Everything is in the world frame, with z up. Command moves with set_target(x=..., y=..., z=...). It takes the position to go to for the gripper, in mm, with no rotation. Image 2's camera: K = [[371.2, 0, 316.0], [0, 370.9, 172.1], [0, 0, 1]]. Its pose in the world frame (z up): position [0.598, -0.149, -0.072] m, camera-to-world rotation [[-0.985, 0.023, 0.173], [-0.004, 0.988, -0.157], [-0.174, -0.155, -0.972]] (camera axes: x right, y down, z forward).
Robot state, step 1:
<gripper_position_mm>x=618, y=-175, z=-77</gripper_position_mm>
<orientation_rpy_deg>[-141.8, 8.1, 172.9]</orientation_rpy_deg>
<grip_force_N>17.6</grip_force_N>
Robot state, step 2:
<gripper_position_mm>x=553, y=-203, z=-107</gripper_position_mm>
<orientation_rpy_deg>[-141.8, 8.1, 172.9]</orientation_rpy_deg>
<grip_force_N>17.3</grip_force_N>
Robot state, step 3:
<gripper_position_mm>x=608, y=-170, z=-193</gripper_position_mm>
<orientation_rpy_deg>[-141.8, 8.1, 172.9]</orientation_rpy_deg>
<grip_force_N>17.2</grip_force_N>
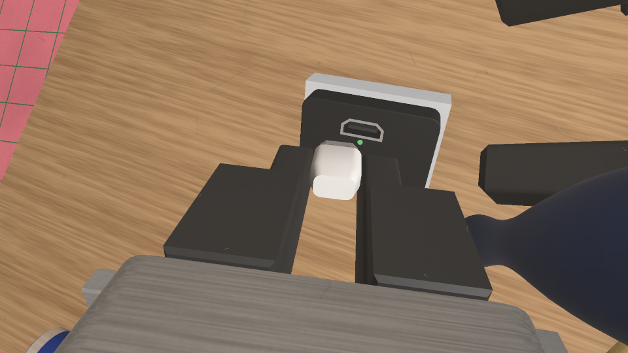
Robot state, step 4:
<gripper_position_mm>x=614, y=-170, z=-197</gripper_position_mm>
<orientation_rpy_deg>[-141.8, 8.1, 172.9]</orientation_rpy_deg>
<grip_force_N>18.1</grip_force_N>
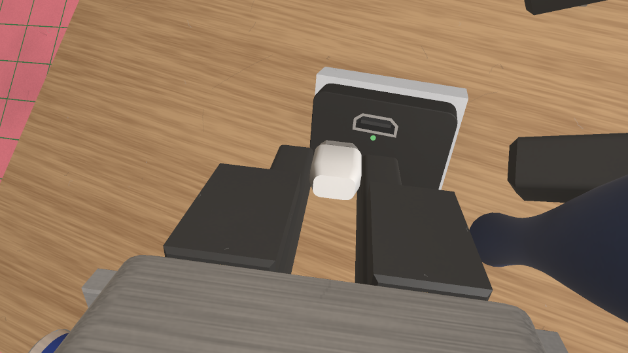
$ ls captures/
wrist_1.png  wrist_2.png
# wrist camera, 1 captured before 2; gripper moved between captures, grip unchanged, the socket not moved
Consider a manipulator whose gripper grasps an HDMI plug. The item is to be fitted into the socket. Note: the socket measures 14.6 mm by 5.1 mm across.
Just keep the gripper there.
set_target(x=614, y=-170, z=-197)

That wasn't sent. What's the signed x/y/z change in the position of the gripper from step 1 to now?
x=-4, y=5, z=-120
